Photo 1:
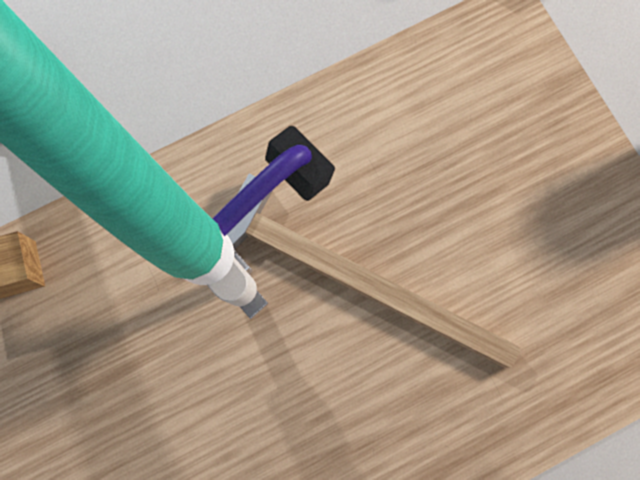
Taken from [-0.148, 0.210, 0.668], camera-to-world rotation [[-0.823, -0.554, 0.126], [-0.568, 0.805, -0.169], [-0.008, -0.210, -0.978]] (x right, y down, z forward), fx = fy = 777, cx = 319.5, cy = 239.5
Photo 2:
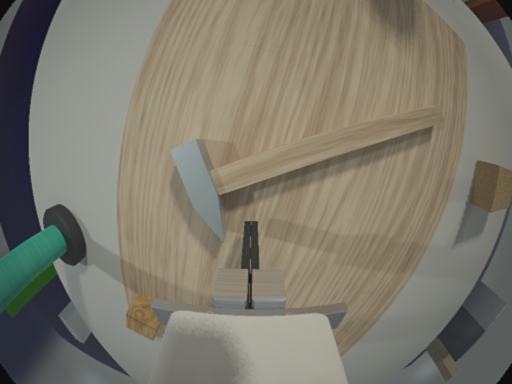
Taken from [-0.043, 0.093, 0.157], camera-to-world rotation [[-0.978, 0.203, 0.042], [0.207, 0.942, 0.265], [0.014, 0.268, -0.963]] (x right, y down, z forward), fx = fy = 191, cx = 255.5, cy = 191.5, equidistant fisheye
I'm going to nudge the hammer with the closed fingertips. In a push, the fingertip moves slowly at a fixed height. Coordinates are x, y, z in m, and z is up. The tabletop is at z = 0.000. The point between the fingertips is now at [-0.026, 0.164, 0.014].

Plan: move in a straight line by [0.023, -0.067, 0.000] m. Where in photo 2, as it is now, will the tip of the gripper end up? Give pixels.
[202, 157]

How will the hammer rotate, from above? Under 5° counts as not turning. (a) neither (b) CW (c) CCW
b

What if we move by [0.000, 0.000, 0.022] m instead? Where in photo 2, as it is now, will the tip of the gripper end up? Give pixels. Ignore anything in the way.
[250, 243]
